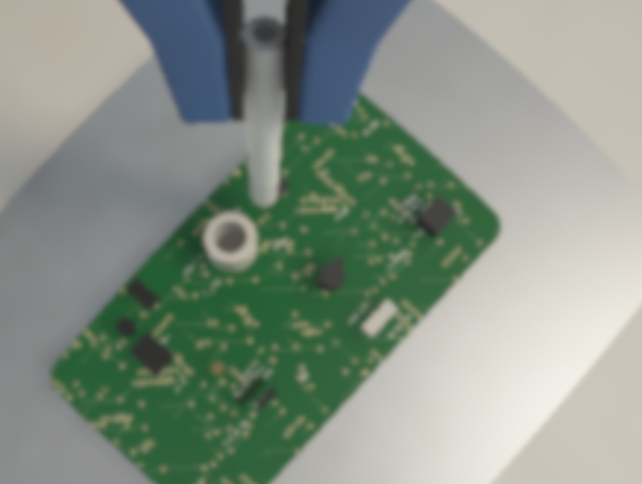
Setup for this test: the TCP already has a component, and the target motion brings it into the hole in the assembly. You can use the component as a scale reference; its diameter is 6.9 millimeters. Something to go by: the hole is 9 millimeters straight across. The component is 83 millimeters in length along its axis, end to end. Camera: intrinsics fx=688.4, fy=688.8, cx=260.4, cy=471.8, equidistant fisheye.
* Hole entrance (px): (230, 237)
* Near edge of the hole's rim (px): (231, 253)
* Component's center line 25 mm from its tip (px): (264, 161)
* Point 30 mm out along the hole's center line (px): (223, 203)
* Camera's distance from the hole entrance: 18.4 cm
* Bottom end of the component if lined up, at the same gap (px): (230, 237)
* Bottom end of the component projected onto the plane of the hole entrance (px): (263, 194)
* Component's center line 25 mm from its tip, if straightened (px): (264, 161)
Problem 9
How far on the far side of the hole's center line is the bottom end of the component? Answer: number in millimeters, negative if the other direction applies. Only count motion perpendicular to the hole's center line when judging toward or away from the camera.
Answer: 11.1
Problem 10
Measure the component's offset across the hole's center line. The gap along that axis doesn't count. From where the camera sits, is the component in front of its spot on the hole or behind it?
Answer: behind
